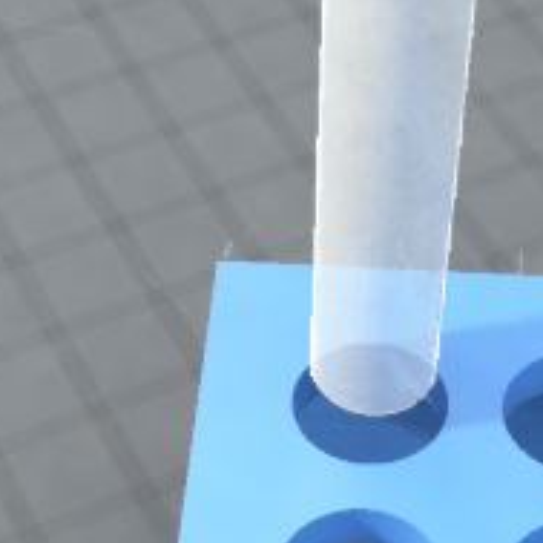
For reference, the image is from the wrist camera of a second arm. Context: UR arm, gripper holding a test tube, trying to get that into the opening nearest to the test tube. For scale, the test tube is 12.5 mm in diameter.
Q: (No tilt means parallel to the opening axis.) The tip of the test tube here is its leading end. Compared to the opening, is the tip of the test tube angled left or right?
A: Left.

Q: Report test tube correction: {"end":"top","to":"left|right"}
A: {"end":"top","to":"left"}

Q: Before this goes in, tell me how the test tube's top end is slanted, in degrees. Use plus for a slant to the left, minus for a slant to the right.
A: -2.3°

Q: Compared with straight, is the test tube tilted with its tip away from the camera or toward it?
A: It's tilted with its tip toward the camera.

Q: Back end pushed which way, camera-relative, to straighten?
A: Toward the camera.

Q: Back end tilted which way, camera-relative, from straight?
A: Away from the camera.

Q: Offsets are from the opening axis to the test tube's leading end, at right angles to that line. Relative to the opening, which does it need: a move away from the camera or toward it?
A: toward

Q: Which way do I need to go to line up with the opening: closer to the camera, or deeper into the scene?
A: Closer to the camera.

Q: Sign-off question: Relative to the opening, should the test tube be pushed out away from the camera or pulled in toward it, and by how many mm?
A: In toward the camera, 2 mm
